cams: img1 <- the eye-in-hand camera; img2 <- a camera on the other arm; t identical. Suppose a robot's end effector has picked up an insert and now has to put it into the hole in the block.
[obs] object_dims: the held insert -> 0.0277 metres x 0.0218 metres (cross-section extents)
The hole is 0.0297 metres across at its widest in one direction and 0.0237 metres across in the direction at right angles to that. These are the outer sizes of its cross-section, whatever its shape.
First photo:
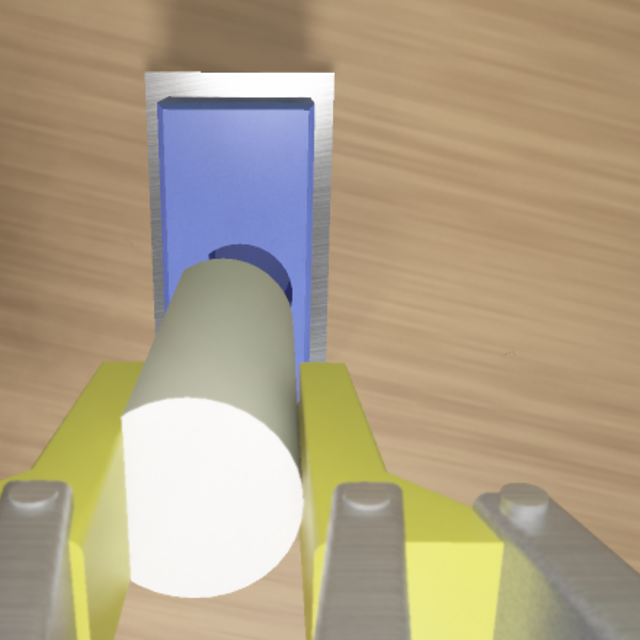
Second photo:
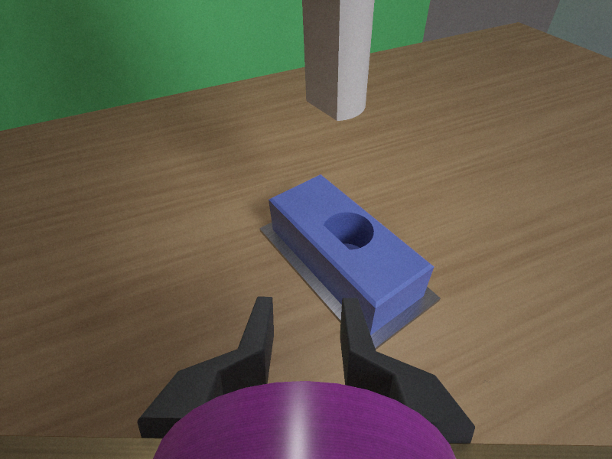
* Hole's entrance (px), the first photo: (240, 295)
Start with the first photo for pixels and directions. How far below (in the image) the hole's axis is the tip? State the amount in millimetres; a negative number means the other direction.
-14
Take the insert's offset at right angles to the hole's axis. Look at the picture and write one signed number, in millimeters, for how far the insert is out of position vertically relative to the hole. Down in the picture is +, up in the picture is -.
-14 mm
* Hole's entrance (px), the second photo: (348, 230)
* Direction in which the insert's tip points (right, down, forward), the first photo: [0.01, -0.33, 0.94]
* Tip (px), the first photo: (224, 326)
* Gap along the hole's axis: 72 mm
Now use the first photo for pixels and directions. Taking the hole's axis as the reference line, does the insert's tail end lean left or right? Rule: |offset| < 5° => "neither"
neither
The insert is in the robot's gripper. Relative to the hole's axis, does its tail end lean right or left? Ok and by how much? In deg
0°
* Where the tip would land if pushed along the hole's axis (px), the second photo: (331, 217)
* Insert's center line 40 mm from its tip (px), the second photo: (336, 5)
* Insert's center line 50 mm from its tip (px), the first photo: (203, 431)
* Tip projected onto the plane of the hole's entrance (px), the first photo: (237, 246)
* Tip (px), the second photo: (334, 104)
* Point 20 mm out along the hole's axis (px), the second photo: (349, 204)
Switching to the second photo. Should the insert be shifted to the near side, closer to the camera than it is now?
Yes
